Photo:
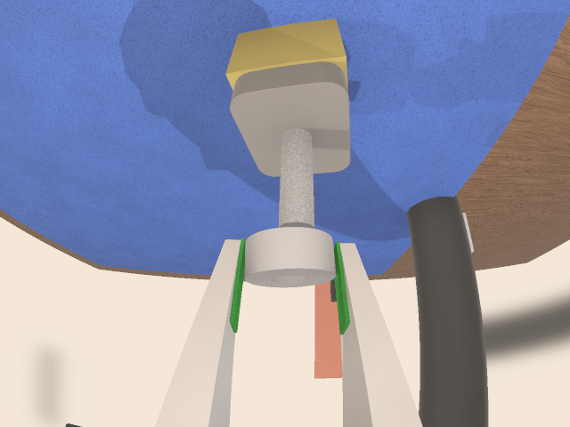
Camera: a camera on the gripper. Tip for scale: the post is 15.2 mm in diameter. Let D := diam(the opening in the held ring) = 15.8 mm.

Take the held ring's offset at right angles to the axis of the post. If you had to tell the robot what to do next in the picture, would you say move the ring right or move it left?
I'd say move it right.
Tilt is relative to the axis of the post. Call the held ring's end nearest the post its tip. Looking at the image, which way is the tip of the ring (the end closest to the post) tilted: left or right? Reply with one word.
left
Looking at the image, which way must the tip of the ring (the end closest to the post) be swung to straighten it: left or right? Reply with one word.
right
